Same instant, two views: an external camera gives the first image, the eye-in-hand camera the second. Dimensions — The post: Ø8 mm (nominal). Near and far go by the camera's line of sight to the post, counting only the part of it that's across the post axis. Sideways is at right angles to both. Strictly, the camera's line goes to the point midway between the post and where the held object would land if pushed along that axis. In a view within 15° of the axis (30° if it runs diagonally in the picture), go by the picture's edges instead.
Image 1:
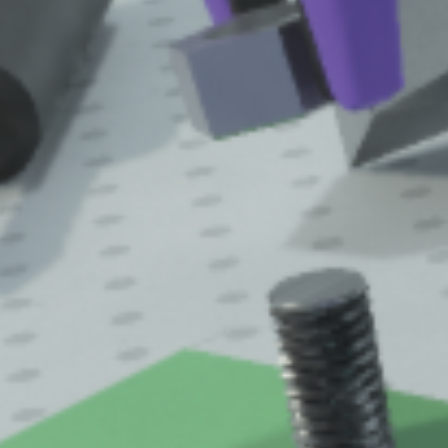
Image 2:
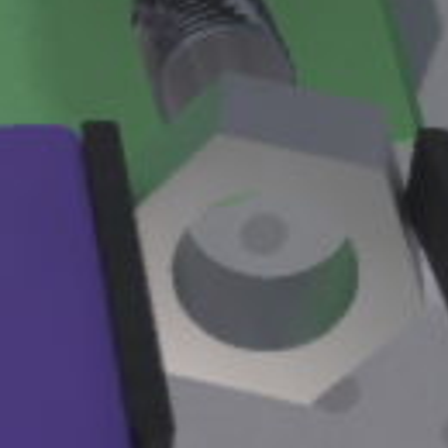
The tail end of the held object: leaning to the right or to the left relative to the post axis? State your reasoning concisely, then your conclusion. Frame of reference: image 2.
Leading end at x=268, y=202
10 mm back along its center line: x=262, y=311
If it were straight, that would be at x=305, y=298
The difference has a component of 44.4 px to the left
At about 23.16 px/mm, that's 44.4 / 23.16 = 1.9 mm
Its tail end leans asin(1.9 / 10) = 11° that way, so its leading end points to the right
Answer: Left

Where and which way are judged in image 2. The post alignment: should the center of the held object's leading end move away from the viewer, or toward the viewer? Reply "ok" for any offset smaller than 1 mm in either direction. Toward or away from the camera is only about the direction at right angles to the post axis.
ok

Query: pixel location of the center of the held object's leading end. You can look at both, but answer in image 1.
x=284, y=109

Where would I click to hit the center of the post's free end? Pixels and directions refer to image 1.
x=316, y=285

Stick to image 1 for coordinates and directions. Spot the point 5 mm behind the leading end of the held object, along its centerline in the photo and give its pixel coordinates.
x=263, y=44

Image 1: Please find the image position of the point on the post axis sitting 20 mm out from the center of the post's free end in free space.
x=270, y=30

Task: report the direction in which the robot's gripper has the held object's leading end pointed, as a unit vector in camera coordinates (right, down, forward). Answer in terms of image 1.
[0.29, 0.91, 0.31]

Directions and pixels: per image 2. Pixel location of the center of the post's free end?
x=226, y=93

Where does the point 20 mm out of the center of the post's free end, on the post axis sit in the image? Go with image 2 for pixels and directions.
x=289, y=257

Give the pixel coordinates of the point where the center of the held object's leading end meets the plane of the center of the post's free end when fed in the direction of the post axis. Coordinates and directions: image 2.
x=226, y=94

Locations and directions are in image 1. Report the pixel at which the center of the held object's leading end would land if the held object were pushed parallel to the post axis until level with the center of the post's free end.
x=315, y=286
